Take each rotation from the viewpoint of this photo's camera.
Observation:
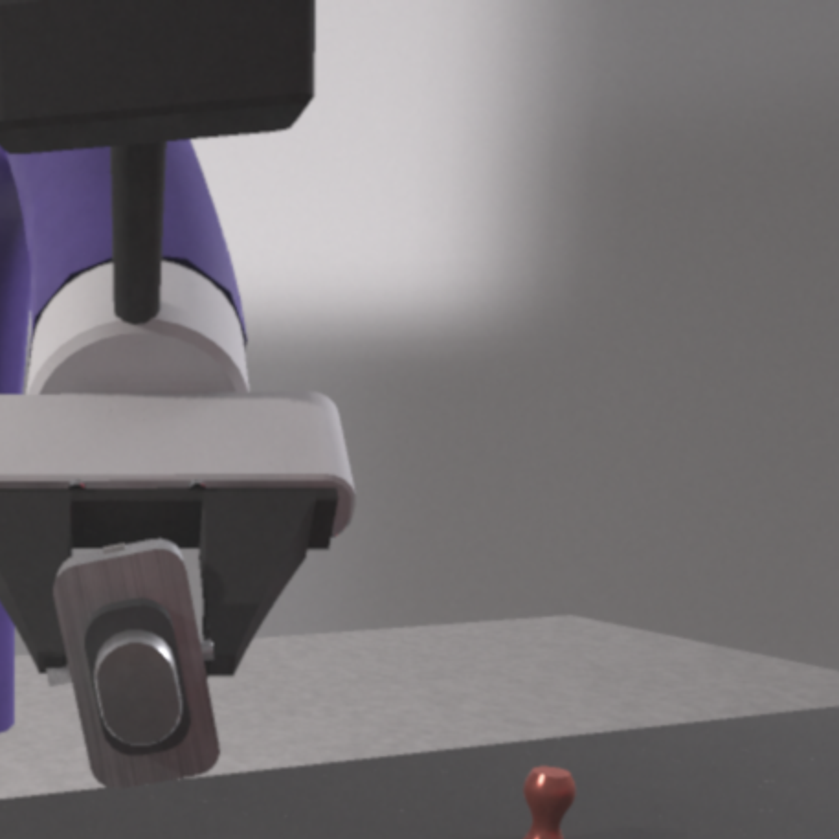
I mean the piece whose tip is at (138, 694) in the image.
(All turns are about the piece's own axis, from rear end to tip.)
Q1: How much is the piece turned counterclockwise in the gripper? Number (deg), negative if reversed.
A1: 12

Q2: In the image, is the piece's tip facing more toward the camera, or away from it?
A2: Toward
